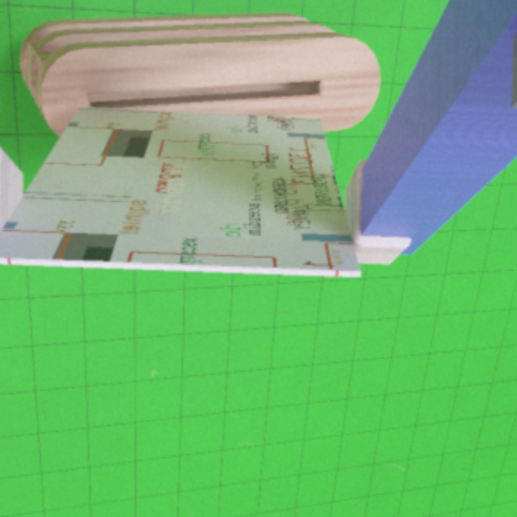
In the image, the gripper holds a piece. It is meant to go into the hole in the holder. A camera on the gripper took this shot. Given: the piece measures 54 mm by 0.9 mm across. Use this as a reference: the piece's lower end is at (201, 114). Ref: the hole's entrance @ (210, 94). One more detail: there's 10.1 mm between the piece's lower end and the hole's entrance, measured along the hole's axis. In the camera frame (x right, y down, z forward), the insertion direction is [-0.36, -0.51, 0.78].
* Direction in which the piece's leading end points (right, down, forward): [-0.05, -0.56, 0.83]
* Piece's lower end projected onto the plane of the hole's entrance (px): (189, 104)

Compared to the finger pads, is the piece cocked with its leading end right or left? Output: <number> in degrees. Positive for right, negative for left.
0.0
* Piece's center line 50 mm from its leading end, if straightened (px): (276, 178)

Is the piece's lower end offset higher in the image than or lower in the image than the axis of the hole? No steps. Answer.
Lower

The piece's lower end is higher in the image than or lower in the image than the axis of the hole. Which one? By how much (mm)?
Lower, 1.7 mm

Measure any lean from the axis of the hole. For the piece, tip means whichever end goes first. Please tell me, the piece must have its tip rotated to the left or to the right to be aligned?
To the left.

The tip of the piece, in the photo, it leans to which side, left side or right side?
right

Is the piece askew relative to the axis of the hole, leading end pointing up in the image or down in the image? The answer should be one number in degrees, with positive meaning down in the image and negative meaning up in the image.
-0.4

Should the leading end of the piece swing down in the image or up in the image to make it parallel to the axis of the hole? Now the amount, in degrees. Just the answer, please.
Down, 0.4°

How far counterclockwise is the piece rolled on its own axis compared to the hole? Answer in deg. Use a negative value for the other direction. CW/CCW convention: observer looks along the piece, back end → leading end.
-2.1

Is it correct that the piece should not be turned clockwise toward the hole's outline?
Yes
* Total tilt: 18.4°
